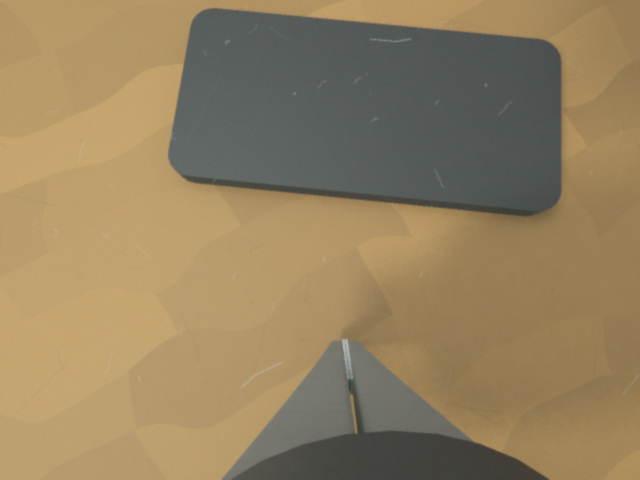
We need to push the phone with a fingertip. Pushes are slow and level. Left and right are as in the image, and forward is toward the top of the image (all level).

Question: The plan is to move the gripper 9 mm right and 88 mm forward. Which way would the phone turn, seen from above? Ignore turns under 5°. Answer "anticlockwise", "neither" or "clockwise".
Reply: neither
